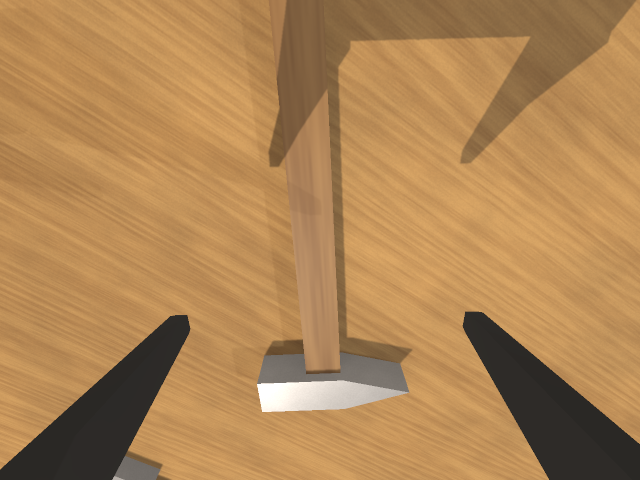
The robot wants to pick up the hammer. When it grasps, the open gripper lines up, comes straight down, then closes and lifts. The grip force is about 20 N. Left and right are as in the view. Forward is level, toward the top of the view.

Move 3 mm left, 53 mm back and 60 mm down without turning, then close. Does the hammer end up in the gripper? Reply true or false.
true

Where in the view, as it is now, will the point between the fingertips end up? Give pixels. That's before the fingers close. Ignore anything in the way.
[318, 333]

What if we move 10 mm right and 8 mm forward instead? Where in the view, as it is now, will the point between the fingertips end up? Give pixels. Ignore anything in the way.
[360, 295]

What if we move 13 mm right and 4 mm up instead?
[372, 328]
